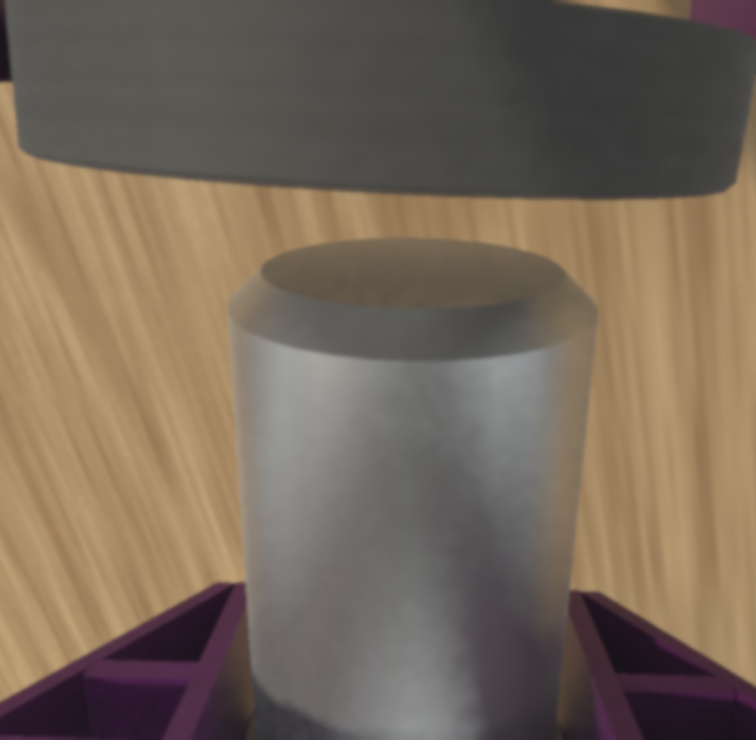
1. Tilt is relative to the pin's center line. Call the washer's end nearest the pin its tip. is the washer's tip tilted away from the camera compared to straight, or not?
no
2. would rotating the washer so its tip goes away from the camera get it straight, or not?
yes
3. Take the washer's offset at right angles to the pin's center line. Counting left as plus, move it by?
-1.9 mm
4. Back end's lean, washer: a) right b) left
a
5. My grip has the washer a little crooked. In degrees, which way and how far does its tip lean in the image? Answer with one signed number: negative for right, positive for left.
3°
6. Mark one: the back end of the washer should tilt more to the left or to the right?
left
